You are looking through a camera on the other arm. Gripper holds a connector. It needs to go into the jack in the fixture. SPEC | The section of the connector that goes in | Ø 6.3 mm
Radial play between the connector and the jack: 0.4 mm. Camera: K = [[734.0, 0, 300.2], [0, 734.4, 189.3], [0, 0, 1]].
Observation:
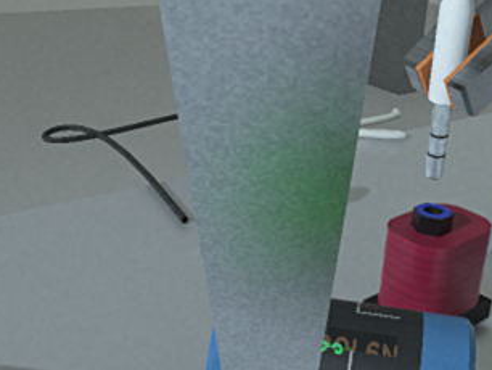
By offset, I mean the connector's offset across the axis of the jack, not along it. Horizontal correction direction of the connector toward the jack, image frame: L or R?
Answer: R
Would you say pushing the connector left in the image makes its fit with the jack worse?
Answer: Yes
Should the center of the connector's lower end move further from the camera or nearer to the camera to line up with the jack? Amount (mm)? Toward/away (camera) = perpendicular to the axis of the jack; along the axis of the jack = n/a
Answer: Nearer, 1.5 mm
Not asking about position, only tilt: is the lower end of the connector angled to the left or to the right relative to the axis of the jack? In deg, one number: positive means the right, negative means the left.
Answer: 0
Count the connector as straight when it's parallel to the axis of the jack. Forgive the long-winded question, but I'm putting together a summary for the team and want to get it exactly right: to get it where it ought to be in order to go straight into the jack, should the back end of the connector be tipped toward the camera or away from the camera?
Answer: Away
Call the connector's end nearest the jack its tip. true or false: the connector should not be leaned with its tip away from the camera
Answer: true
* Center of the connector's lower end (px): (433, 176)
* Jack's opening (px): (433, 210)
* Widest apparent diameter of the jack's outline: 20 px
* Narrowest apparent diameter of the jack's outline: 8 px
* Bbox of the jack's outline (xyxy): [423, 206, 443, 214]
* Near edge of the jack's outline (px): (432, 214)
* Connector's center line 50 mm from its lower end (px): (452, 40)
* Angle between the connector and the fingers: 61 degrees
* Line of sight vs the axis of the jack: 66 degrees
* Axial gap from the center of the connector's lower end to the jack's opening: 12.3 mm
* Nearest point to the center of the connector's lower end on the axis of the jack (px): (438, 178)
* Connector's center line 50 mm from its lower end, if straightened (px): (454, 34)
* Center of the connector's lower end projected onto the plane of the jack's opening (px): (428, 207)
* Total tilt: 8 degrees
